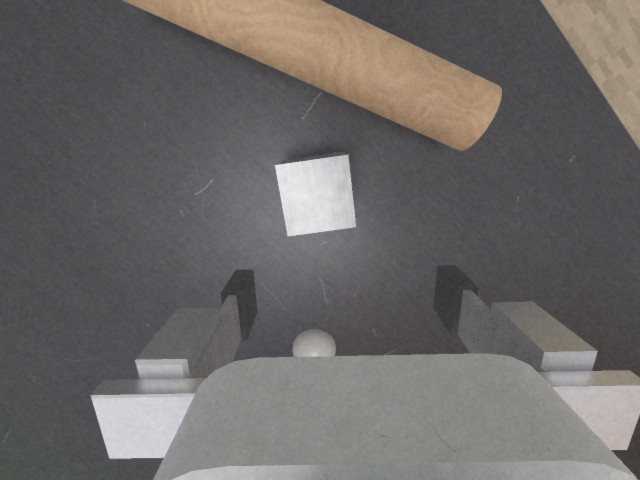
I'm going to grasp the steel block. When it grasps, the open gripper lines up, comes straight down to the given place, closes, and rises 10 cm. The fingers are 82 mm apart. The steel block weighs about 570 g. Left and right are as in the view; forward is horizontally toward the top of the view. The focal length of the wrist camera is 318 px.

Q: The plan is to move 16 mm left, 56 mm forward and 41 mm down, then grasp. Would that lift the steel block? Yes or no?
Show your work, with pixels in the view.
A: Open fingertips: [234, 161] and [388, 157]
Their height above the table: 48 mm
Way in: clear.
Between the pads: nothing. They close 3 mm short of it.
Answer: No

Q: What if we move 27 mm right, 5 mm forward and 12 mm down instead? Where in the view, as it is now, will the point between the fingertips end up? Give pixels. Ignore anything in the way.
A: [397, 270]

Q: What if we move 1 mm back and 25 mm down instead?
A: [341, 270]
